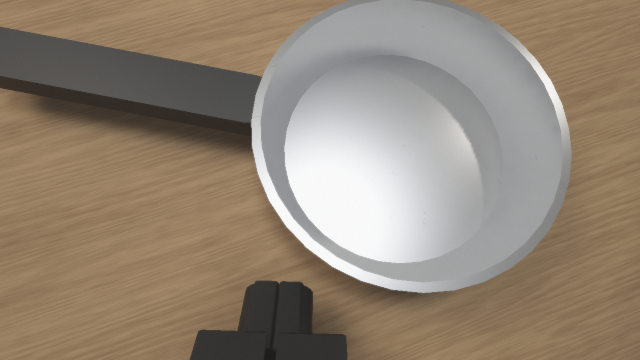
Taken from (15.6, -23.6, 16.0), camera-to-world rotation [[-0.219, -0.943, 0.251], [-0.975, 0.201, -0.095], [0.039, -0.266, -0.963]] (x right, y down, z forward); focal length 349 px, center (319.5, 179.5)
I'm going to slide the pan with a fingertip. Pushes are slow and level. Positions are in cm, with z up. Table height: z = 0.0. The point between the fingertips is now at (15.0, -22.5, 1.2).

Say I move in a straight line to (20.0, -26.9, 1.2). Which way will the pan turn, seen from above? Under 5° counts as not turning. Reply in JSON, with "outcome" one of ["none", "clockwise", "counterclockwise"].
{"outcome": "none"}

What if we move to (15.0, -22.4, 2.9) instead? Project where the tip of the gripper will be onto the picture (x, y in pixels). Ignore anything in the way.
(274, 301)
